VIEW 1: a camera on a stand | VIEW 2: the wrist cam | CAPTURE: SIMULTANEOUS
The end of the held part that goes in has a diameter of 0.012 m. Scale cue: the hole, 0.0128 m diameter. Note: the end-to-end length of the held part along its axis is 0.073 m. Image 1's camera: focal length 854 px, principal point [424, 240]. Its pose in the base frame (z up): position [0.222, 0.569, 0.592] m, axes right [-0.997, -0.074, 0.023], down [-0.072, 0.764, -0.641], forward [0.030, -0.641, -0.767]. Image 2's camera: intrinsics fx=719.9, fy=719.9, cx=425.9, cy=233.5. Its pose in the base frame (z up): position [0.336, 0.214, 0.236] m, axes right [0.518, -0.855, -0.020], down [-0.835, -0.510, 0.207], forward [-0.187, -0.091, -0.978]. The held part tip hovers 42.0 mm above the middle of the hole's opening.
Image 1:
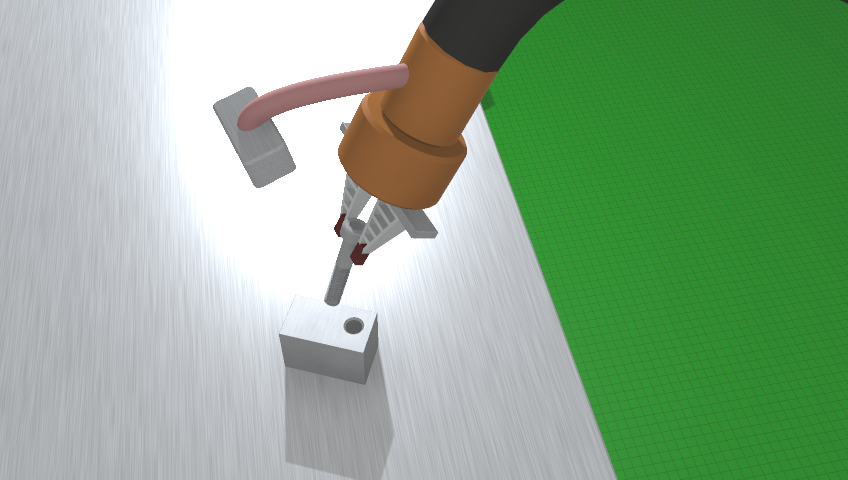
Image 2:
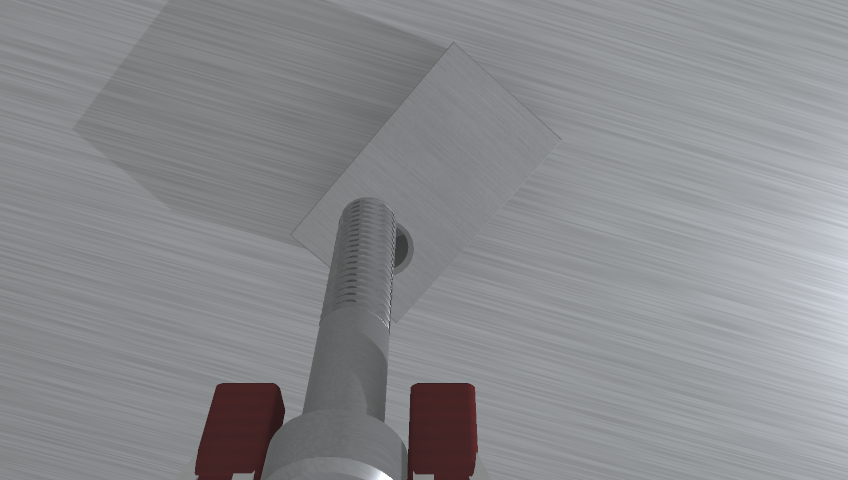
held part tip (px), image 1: [331, 300]
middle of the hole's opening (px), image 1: [353, 325]
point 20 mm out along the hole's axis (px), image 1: [352, 310]
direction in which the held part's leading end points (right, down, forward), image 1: [-0.29, 0.73, 0.61]
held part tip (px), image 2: [368, 220]
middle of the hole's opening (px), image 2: [384, 248]
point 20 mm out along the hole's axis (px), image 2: [378, 266]
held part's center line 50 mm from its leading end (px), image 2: [347, 385]
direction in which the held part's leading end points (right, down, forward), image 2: [-0.01, -0.51, 0.86]
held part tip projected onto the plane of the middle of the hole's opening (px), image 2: [383, 191]
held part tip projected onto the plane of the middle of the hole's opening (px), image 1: [334, 333]
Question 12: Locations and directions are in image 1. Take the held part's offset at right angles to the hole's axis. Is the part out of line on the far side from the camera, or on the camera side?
On the camera side, 5 mm.
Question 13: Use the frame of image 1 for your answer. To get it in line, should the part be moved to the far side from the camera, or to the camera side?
To the far side from the camera, 5 mm.
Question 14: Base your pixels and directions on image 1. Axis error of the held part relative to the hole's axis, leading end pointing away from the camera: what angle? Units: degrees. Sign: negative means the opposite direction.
-8
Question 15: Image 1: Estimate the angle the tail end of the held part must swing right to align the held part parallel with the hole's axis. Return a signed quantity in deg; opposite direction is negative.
-17
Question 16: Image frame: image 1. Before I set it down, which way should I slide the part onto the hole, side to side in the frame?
Right
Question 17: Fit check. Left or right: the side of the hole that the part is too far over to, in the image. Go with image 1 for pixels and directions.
Left
